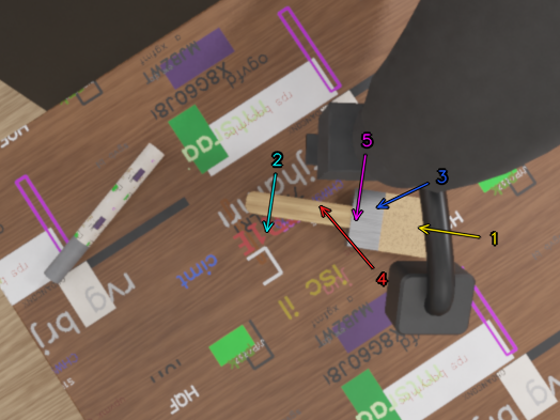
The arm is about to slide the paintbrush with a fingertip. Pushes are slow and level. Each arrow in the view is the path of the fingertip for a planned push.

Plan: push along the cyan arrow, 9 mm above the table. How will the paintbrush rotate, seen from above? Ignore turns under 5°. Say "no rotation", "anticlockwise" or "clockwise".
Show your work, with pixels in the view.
The push goes from [275, 174] to [266, 231].
In the view, it goes mostly down.
The center of mass is at [356, 218].
The push's line passes left of the center of mass.
Pushing down, left of the center of mass, turns it counterclockwise.
Answer: anticlockwise
